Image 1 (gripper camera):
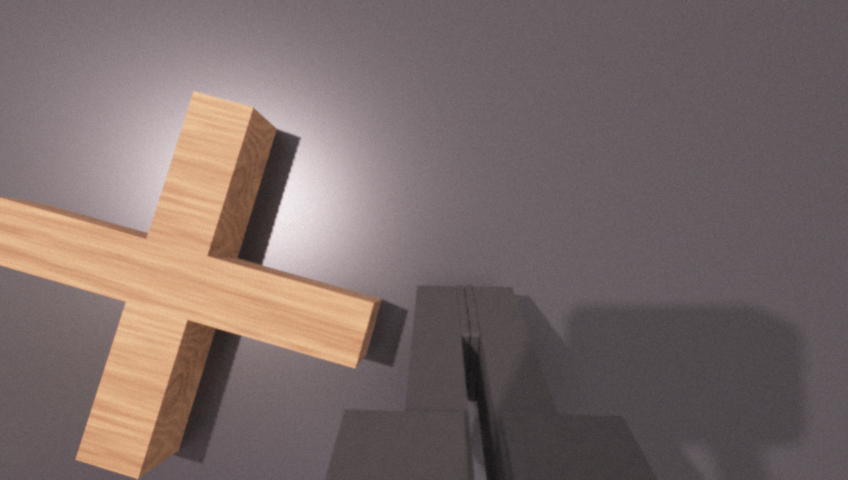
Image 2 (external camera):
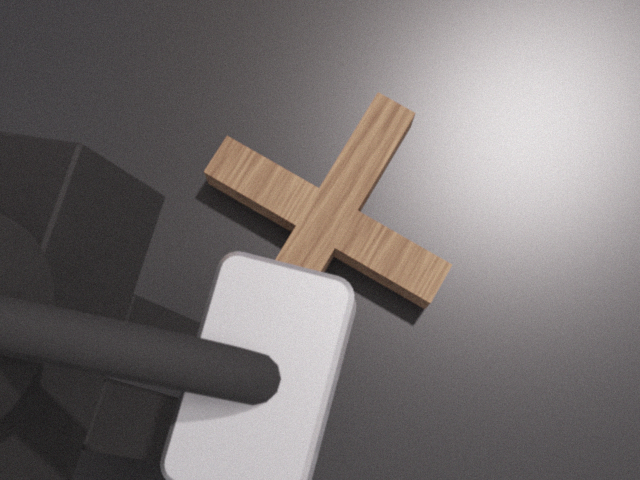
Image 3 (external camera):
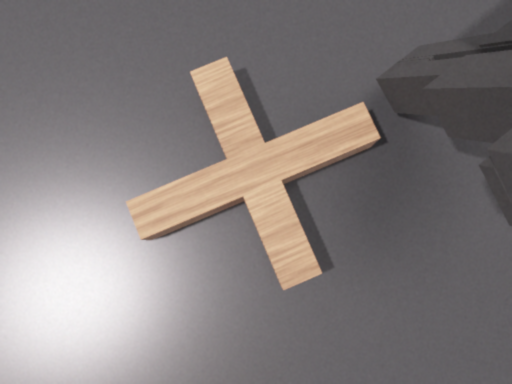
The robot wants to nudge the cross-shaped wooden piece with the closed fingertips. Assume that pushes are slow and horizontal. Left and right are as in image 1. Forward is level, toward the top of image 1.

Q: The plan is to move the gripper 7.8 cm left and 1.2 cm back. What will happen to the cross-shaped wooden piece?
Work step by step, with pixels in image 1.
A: The push goes from (463, 314) to (214, 351).
In image 1, it goes mostly left.
The center of mass is at (185, 278). Projected to the push's height, it's at (179, 278).
The push's line passes below the center of mass.
Pushing left, below the center of mass, turns it clockwise.
Answer: It slides, and turns clockwise by about 20° (seen from above).
